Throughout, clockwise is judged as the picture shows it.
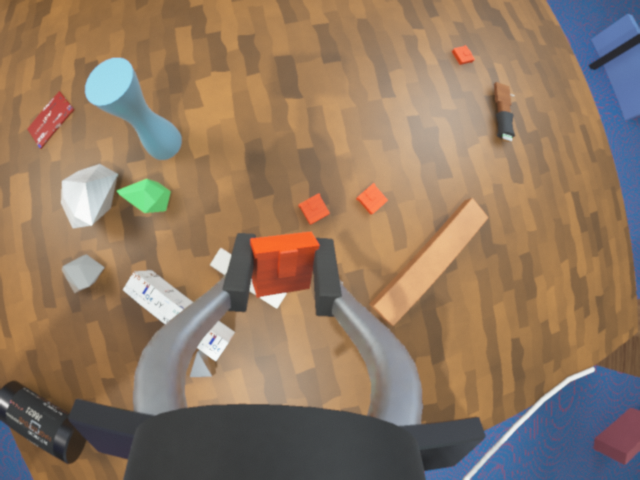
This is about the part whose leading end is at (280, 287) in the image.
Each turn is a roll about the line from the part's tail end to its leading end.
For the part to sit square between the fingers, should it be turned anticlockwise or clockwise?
Clockwise
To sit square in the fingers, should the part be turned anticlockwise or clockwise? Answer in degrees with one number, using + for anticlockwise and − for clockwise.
-19
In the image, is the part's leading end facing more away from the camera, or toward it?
Away
